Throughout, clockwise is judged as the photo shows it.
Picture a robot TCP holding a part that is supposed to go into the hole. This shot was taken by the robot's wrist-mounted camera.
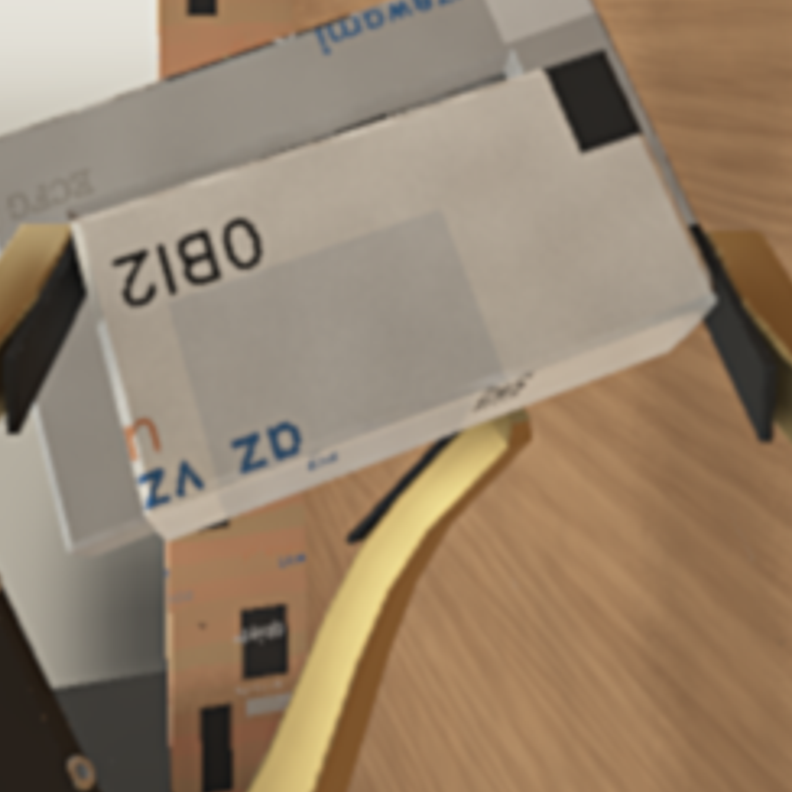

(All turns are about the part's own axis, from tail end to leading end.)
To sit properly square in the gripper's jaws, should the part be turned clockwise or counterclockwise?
clockwise

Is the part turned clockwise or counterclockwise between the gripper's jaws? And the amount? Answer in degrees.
21° counterclockwise
